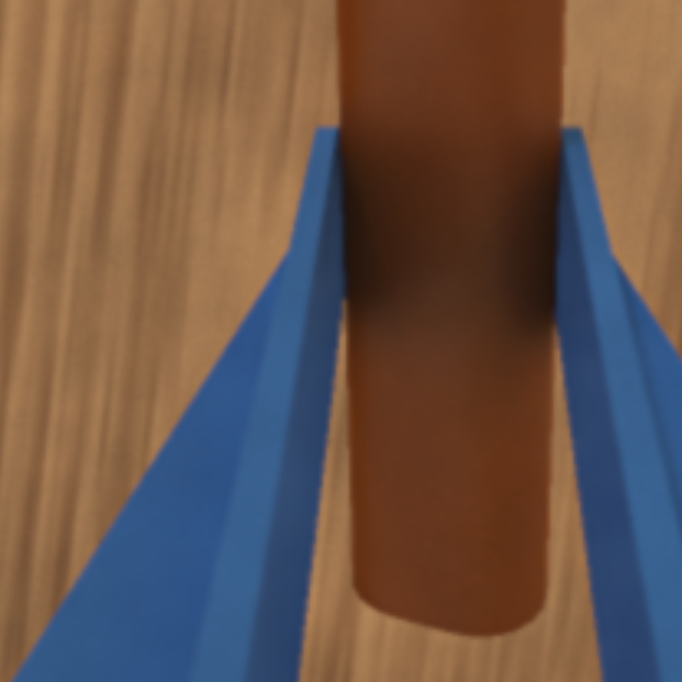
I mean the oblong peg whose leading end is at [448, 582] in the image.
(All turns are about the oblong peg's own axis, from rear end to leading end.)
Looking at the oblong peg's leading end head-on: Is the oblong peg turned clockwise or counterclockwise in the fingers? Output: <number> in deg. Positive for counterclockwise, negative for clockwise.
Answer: 22
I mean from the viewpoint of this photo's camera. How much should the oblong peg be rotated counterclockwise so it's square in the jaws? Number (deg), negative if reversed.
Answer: 22
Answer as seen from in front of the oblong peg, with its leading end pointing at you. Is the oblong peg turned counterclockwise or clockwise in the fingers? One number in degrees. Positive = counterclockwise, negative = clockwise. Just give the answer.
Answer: 22
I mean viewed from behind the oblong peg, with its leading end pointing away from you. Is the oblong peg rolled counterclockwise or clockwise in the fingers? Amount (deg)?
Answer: Clockwise, 22°
